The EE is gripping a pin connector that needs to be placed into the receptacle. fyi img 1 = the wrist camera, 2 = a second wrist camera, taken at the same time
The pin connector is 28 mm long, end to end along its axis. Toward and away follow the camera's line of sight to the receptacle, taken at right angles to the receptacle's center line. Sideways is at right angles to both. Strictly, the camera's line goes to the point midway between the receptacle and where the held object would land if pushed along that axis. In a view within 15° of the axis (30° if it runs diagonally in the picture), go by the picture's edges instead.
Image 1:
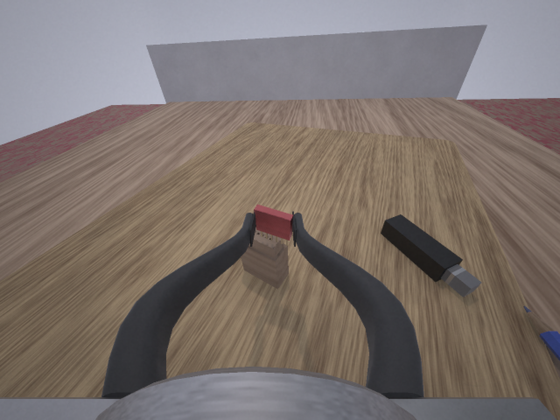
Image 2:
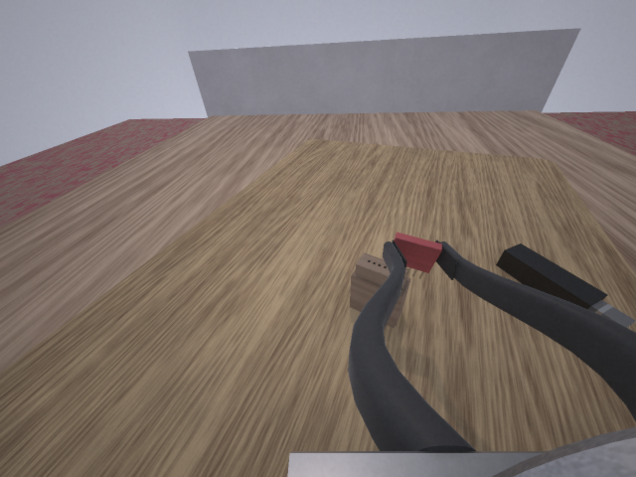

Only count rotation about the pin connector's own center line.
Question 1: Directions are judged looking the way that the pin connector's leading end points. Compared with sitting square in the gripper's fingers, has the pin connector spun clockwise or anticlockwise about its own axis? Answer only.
Clockwise

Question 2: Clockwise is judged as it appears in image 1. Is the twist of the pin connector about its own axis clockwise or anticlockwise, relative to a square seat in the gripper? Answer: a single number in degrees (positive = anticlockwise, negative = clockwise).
-22

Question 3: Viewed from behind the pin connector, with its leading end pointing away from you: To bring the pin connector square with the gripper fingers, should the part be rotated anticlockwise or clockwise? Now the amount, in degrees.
Anticlockwise, 22 degrees
